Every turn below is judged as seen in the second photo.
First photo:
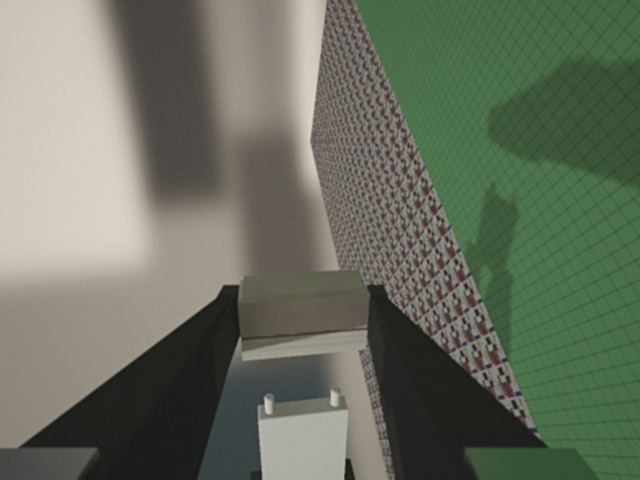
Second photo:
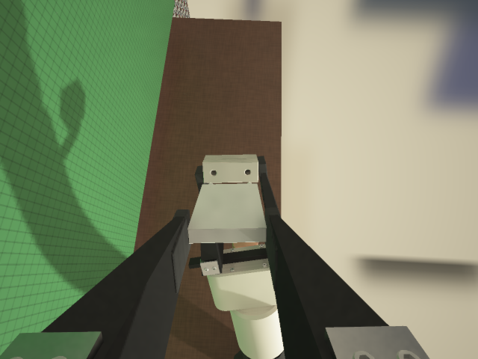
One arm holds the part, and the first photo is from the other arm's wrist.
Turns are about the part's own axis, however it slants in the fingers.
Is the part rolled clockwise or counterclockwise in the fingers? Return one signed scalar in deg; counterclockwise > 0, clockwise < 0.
0
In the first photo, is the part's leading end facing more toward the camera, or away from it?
Toward
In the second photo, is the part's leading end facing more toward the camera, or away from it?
Away
